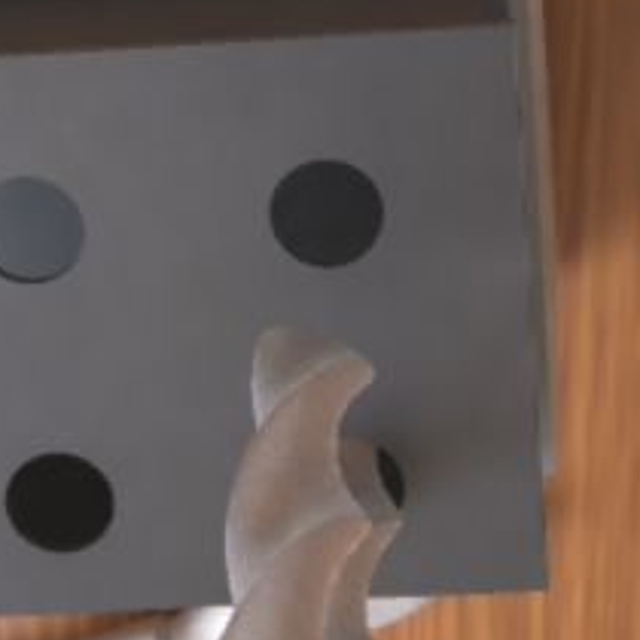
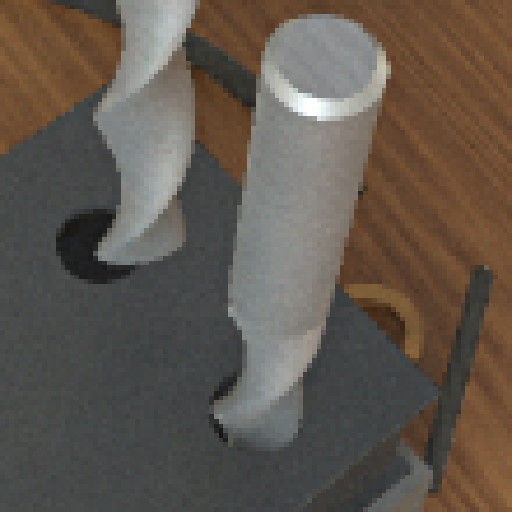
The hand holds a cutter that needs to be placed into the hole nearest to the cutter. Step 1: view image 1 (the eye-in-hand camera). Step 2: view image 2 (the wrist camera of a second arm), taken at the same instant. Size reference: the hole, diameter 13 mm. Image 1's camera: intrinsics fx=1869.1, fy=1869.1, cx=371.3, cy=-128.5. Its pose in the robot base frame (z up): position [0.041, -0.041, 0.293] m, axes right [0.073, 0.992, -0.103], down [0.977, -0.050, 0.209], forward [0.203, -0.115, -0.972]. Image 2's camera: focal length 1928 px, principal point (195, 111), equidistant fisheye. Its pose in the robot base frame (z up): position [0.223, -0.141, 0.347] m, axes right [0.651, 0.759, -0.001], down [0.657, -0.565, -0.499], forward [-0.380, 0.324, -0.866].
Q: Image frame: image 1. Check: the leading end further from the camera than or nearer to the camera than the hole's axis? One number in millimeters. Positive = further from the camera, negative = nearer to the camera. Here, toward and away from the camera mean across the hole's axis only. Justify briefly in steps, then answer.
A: Image 1: leading end at (314, 358), hole at (326, 213)
Image 2: leading end at (141, 244), hole at (100, 243)
Let g be the gap along the axis, d the offset away from image 1's camera, and s the offset to the right in image 1
s ≈ 0.8 mm
In image 1 it looks 15.1 mm out along the axis: 0.38 g + 0.92 d = 15.1
In image 2 it looks 0.0 mm out along the axis: 0.48 g - 0.77 d + 0.42 s = 0.0
Solving: g = 15.4 mm, d = 10.0 mm
Answer: 10.0

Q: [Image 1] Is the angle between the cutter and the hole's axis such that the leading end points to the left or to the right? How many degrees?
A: left, 1°

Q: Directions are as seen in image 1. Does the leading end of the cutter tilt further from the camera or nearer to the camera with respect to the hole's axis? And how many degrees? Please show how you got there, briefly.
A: If it were straight, the cutter would be seen about 27° from end-on
It's seen about 23° from end-on
Its rear end leans 27 - 23 = 4° nearer to the camera, so its leading end points further from the camera
Answer: further, 4°
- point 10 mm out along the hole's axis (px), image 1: (321, 249)
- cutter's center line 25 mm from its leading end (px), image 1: (304, 468)
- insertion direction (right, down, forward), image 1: [0.03, -0.21, 0.98]
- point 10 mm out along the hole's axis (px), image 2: (101, 209)
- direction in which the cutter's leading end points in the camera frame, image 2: [-0.04, 0.59, 0.81]
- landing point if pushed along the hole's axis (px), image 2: (138, 296)
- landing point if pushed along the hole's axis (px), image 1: (322, 296)
